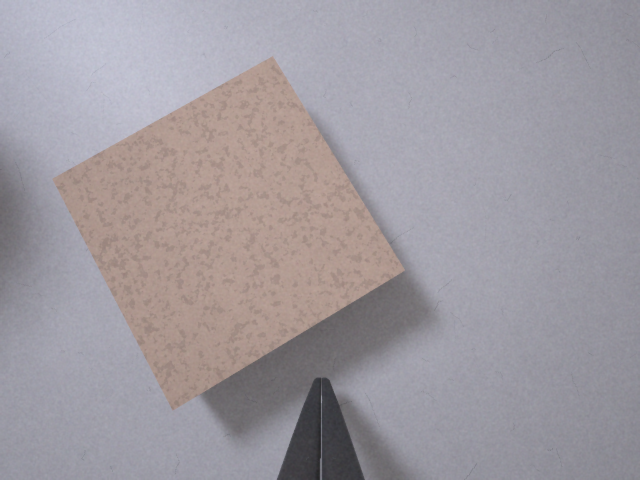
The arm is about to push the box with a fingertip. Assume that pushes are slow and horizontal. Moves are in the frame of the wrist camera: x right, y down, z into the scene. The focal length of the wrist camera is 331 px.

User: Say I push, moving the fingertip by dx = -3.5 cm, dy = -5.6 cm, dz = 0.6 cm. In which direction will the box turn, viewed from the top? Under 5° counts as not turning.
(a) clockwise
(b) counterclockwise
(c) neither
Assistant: c

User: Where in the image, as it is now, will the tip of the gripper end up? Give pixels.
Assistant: (235, 237)

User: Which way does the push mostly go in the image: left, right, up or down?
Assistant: up
